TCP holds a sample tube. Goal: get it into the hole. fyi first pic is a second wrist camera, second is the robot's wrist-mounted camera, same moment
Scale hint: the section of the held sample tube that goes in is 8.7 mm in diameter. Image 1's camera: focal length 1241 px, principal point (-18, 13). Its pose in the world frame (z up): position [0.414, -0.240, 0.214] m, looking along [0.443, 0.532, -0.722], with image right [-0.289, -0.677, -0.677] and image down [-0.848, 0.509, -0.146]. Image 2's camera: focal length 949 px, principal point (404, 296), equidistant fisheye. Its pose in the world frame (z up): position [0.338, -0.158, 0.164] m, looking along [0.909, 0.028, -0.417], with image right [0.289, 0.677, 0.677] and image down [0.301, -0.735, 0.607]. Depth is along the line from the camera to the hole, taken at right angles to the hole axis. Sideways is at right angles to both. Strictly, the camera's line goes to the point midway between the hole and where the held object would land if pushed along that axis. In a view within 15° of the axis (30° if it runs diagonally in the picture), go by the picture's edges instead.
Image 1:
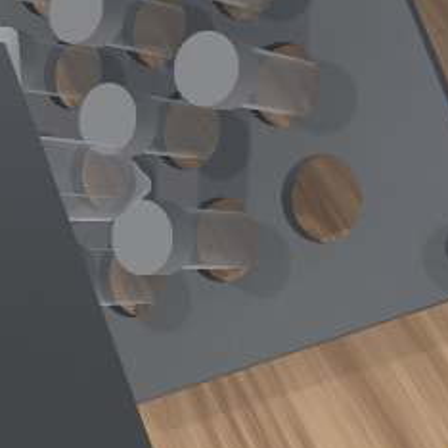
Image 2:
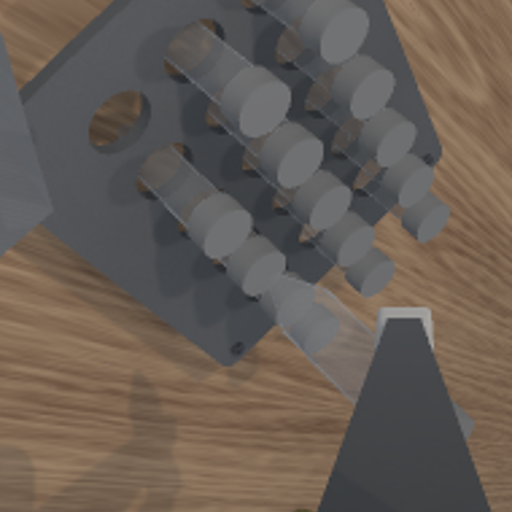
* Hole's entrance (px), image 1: (320, 198)
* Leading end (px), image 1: (143, 185)
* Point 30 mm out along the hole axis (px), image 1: (207, 188)
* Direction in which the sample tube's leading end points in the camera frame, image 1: [0.67, 0.14, 0.73]
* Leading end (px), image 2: (273, 279)
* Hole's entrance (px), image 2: (120, 122)
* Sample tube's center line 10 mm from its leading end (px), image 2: (316, 322)
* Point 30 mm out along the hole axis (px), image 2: (219, 221)
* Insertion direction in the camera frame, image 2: [-0.68, -0.61, 0.42]
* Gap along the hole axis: 44.6 mm
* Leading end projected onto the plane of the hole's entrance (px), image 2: (116, 123)
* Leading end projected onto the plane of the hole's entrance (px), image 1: (324, 199)

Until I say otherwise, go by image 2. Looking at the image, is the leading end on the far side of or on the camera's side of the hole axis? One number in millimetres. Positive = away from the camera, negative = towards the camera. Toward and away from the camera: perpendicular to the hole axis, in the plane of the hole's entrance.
-0.5
